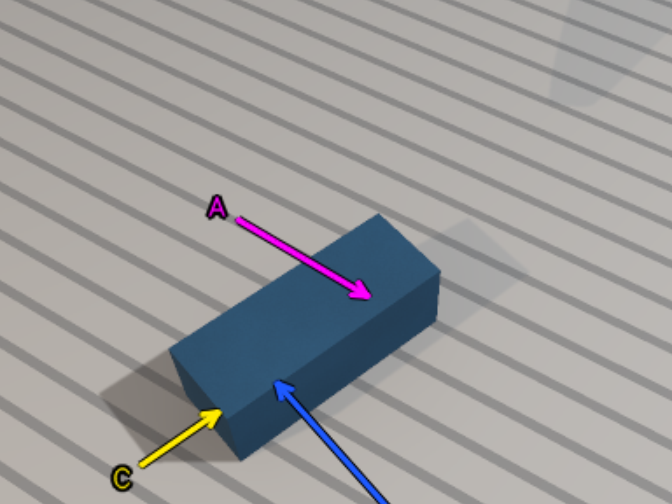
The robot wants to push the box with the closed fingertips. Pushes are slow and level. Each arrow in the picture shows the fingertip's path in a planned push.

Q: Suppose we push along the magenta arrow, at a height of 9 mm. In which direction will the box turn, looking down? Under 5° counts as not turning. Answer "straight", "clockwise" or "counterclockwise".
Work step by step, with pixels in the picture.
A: The push goes from (238, 220) to (367, 295).
In the picture, it goes mostly right.
The center of mass is at (311, 333). Projected to the push's height, it's at (312, 341).
The push's line passes above the center of mass.
Pushing right, above the center of mass, turns it clockwise.
Answer: clockwise
